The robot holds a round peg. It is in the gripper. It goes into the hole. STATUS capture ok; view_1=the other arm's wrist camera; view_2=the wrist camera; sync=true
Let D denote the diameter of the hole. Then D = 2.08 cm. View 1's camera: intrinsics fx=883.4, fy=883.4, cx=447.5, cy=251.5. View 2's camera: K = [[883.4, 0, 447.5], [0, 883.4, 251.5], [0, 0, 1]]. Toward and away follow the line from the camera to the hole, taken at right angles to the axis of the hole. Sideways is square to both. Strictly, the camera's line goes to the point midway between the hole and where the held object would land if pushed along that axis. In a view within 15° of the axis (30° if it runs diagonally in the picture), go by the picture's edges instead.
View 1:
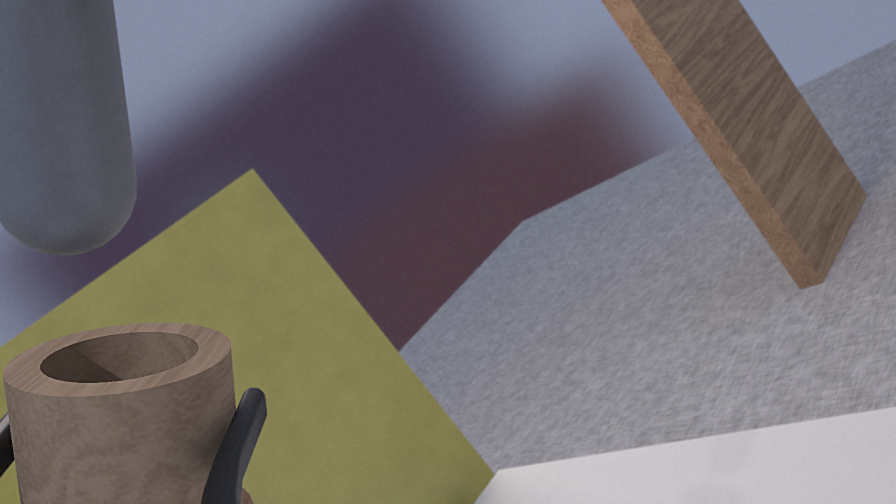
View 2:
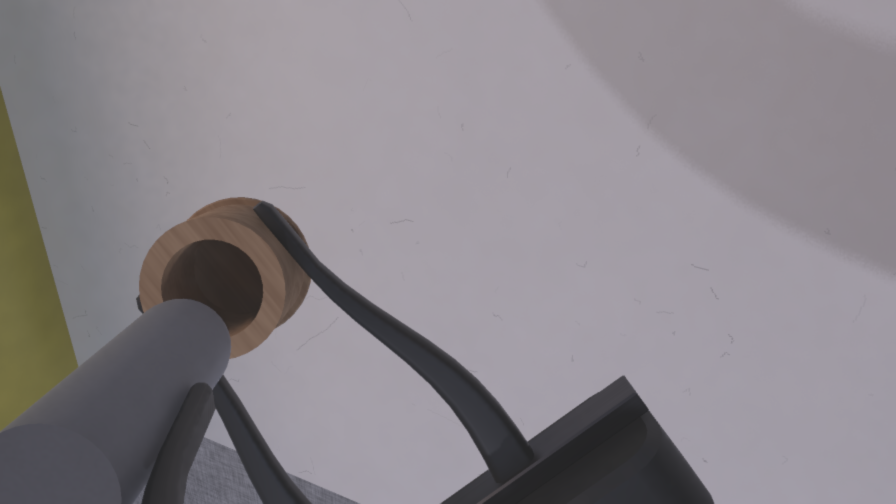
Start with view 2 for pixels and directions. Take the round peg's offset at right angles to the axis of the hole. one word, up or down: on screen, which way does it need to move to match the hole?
up

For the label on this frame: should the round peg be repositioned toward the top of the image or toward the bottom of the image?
Top

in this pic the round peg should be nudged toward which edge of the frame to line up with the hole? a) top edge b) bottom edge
a

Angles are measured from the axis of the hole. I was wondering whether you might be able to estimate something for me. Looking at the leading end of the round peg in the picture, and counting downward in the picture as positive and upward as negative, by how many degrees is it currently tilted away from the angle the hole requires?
-2.4°

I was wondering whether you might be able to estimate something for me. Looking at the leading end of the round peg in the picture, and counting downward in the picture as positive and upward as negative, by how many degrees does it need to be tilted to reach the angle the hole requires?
+2.4°
